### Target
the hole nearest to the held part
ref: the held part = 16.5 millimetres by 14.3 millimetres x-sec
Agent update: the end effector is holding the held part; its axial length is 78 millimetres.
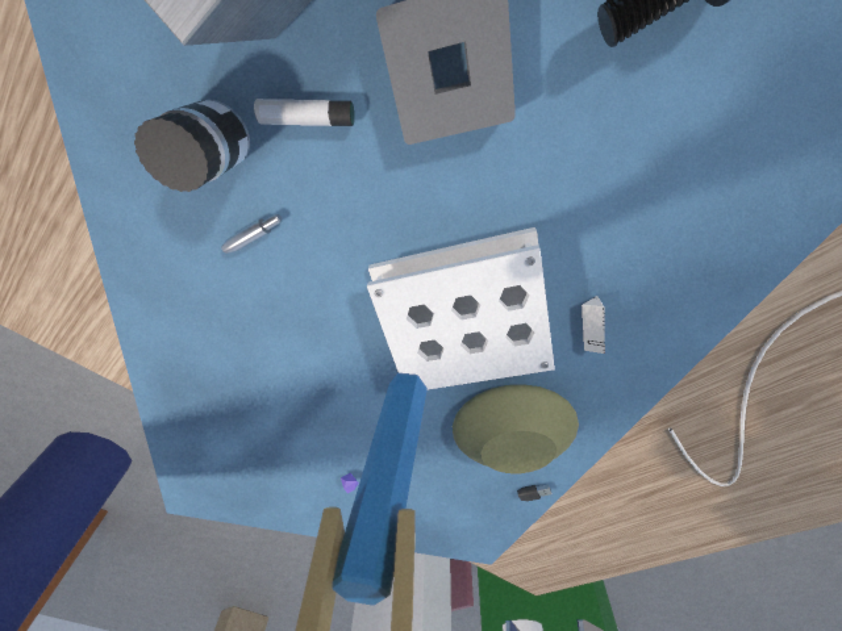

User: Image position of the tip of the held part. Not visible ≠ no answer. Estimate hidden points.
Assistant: (408, 384)

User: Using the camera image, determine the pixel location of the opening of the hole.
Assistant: (420, 316)

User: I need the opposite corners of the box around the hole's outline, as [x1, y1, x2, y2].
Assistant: [406, 304, 434, 328]

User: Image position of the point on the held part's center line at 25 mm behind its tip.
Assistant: (397, 431)

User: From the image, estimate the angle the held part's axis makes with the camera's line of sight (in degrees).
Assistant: 45

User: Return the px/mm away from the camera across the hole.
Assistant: 1.5

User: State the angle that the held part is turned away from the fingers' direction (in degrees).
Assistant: 7

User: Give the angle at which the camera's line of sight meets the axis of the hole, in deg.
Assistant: 30

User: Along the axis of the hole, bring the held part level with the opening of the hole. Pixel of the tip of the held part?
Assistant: (419, 313)

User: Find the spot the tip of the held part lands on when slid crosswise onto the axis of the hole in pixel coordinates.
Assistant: (409, 388)

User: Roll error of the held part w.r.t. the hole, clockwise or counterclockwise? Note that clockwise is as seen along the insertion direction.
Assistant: Clockwise

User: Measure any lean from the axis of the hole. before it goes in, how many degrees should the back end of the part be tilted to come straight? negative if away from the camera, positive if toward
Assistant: +4°

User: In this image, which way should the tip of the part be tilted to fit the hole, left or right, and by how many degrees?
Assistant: Left, 3 degrees

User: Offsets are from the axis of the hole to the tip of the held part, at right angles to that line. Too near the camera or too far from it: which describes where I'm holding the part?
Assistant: Too near the camera.

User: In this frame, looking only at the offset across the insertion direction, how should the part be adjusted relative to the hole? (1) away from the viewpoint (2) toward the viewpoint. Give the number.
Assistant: 1

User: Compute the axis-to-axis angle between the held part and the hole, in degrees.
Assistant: 5
